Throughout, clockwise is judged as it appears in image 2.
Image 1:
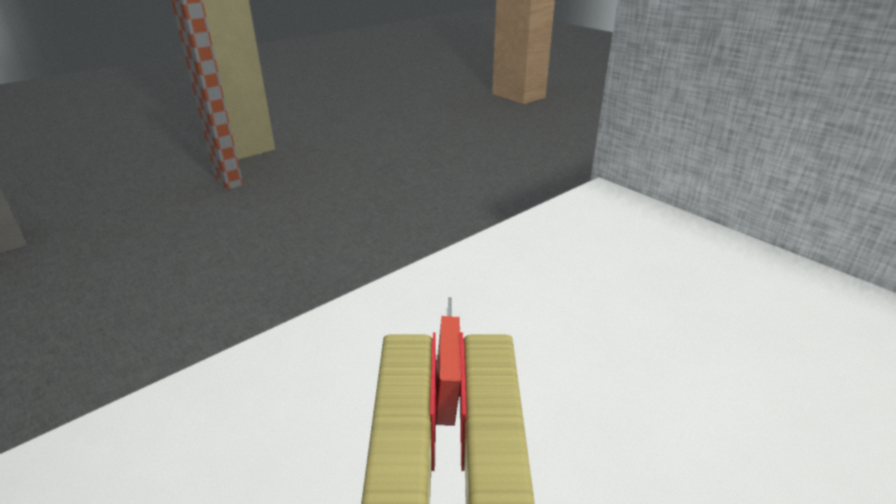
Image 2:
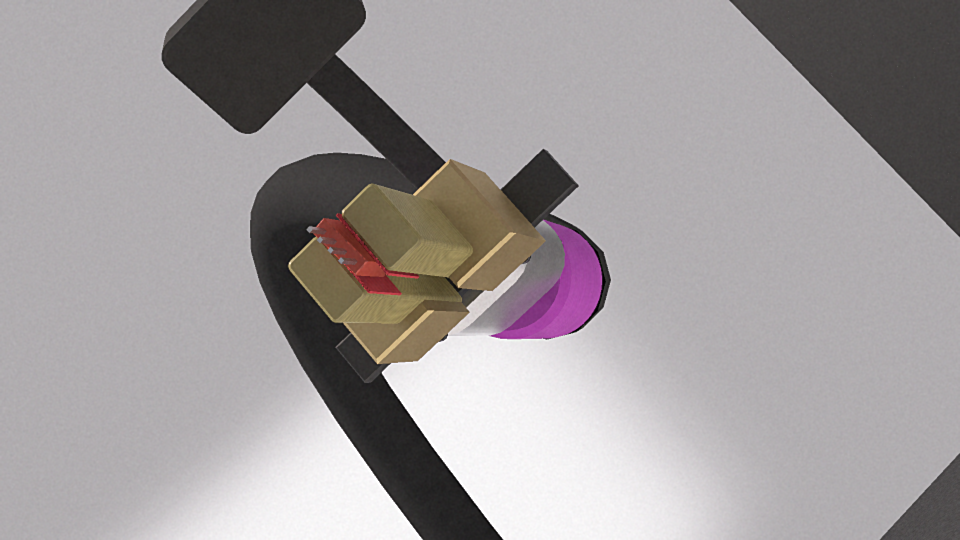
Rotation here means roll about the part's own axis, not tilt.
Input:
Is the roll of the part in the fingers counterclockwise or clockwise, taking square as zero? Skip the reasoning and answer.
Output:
counterclockwise
